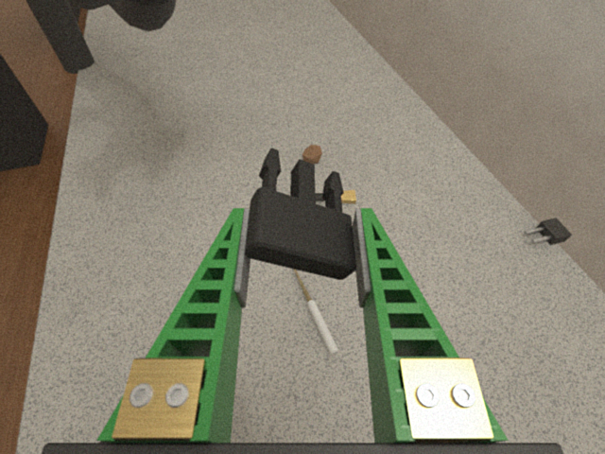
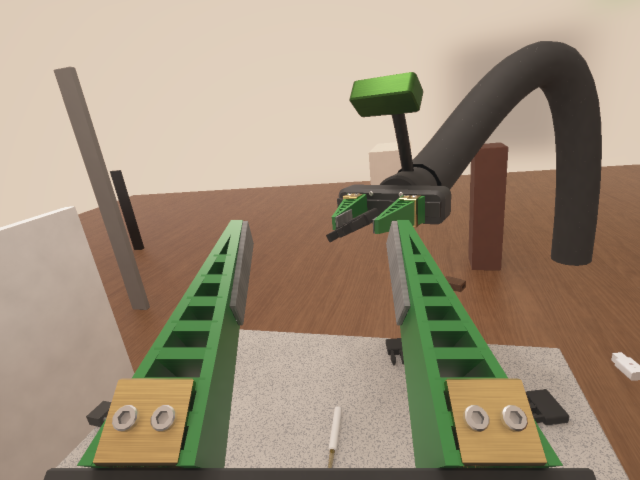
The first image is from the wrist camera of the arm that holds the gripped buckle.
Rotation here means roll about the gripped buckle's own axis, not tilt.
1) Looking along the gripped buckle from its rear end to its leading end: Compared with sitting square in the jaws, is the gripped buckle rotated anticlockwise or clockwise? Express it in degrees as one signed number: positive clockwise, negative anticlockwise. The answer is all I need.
+26.8

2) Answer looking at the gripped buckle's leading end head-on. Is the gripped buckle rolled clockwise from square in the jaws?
No

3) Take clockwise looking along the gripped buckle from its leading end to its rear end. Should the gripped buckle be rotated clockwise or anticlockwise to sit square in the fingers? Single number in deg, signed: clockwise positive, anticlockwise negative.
+26.8

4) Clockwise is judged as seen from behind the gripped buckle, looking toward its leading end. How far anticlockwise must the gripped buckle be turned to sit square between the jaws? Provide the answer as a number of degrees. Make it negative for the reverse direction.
+26.8

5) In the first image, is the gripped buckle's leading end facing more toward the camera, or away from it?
Away
